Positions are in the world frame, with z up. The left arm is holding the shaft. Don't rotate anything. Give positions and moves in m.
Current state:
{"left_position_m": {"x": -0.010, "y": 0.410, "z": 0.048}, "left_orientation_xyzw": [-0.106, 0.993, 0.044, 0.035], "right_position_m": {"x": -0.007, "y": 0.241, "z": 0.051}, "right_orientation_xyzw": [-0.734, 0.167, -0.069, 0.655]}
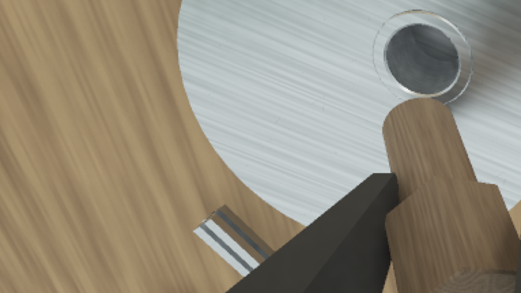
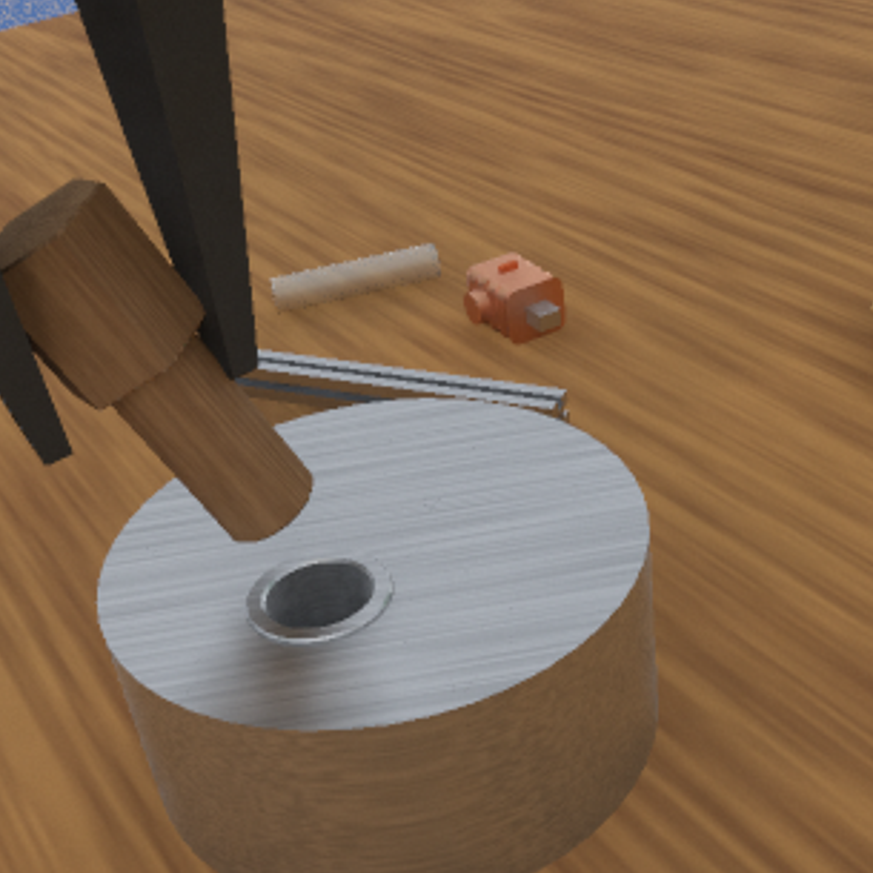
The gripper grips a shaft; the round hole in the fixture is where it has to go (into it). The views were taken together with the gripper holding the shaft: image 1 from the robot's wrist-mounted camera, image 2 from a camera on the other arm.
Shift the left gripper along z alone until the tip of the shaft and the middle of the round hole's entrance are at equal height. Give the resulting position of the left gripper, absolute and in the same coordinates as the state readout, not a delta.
{"x": -0.010, "y": 0.410, "z": 0.037}
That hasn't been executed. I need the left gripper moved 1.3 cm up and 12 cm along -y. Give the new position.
{"x": -0.010, "y": 0.290, "z": 0.061}
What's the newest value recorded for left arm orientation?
[-0.106, 0.993, 0.044, 0.035]
